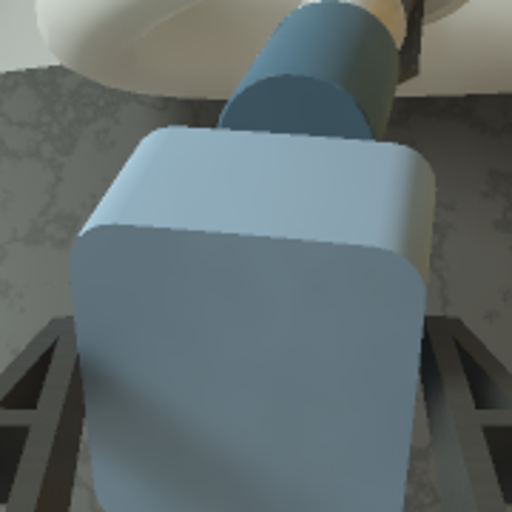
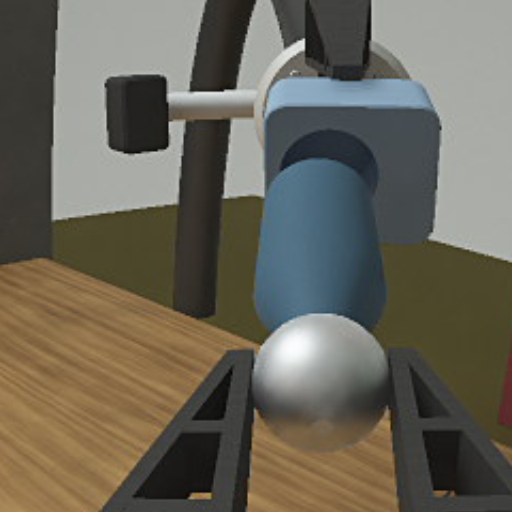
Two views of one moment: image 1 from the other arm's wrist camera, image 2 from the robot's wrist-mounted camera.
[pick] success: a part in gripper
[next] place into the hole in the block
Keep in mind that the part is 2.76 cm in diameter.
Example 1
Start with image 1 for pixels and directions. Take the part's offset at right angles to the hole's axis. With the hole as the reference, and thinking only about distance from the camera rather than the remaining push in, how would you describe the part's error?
Closer to the camera than the target

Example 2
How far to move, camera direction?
2 mm away from the camera.
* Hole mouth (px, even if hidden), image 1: (280, 247)
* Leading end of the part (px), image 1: (295, 148)
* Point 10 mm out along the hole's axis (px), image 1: (291, 216)
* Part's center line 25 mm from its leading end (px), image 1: (318, 96)
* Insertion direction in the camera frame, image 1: [-0.18, 0.58, -0.80]
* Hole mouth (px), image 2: (328, 176)
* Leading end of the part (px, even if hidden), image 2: (318, 208)
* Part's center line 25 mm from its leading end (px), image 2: (319, 254)
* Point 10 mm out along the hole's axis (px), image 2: (329, 189)
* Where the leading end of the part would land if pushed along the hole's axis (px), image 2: (318, 168)
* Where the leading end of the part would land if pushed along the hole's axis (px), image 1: (265, 227)

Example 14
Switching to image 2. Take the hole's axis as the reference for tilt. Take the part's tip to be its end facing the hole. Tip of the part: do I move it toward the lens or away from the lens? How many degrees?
Away from the lens, 1.6°

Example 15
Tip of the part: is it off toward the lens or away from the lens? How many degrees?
Toward the lens, 1.6°

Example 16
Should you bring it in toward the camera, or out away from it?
Out away from it
